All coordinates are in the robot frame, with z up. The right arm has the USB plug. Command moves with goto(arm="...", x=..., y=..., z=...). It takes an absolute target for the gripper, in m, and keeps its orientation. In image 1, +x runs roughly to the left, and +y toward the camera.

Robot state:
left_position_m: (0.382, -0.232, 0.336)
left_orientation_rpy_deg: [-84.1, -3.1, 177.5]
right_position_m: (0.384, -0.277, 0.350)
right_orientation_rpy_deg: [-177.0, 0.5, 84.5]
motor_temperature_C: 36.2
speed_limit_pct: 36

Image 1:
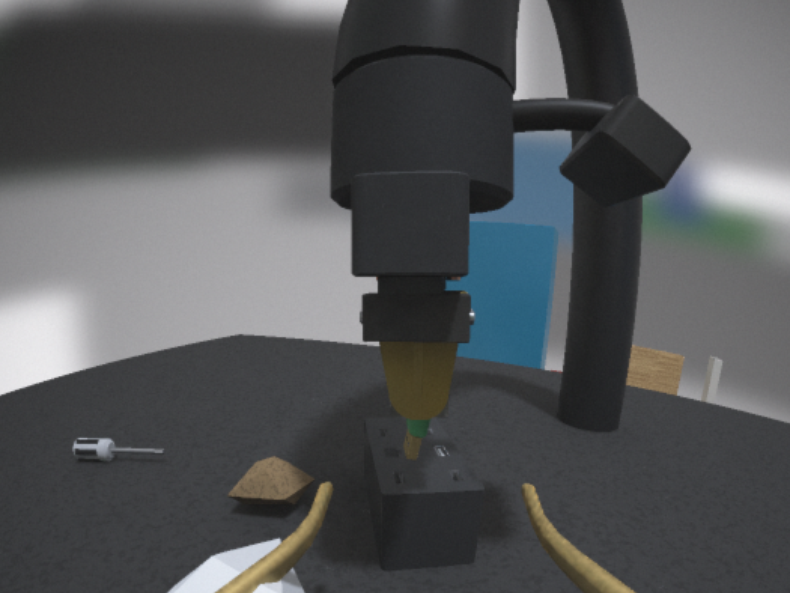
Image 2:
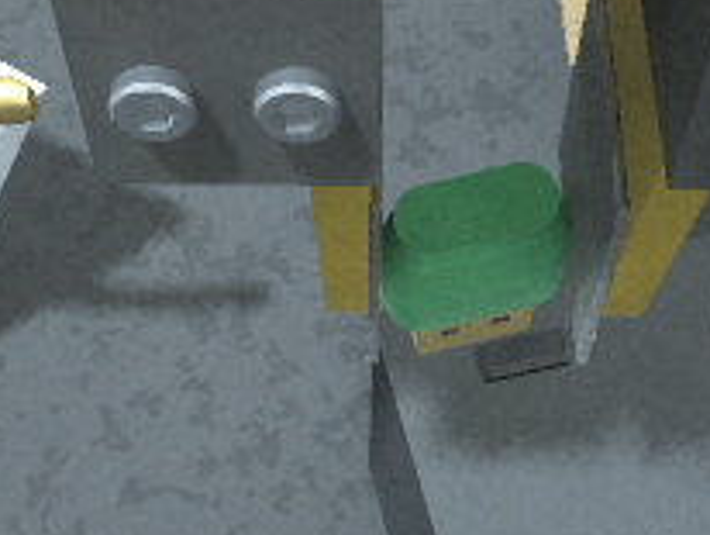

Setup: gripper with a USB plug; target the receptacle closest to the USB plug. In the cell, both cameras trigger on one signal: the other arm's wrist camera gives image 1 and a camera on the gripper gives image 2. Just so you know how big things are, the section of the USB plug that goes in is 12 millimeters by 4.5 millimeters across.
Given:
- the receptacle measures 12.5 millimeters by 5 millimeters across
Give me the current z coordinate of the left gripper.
0.336
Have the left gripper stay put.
goto(arm="left", x=0.382, y=-0.232, z=0.336)
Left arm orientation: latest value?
[-84.1, -3.1, 177.5]
